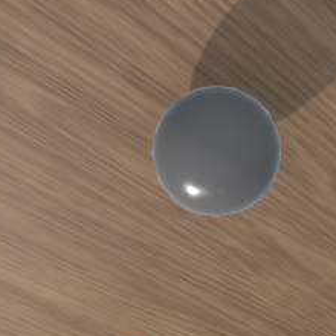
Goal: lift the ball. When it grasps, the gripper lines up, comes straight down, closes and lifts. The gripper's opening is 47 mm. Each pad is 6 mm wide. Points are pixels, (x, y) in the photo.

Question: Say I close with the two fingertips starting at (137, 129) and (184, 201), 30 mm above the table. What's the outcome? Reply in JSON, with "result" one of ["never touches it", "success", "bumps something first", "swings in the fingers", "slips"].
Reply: {"result": "slips"}
